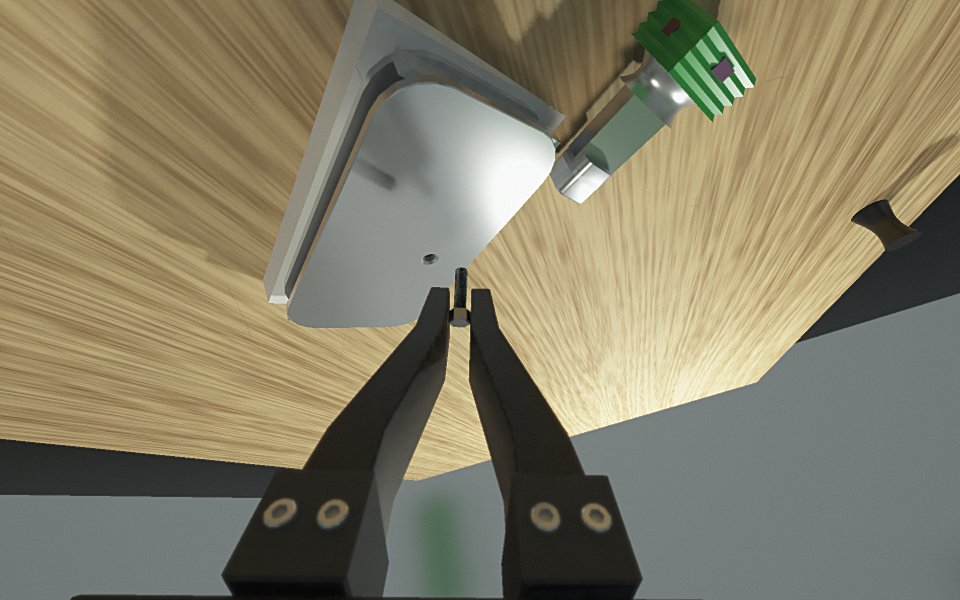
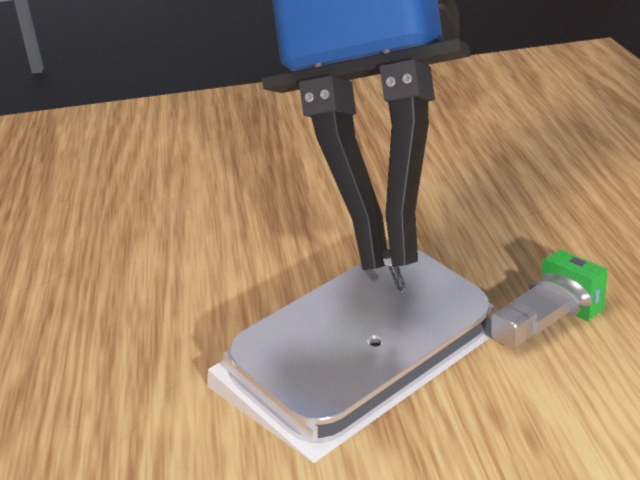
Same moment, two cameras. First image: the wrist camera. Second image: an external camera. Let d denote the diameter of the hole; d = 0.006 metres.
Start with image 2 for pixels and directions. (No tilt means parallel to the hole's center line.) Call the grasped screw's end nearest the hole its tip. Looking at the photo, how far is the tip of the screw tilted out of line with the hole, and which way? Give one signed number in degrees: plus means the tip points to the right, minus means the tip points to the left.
20.1°
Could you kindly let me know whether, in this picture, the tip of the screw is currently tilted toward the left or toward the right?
The tip is tilted toward the right.
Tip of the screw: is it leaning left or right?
Right.
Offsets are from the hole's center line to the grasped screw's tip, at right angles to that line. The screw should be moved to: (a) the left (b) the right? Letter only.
a
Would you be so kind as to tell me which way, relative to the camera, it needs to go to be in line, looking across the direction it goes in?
Toward the camera
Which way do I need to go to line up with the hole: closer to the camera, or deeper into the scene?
Closer to the camera.
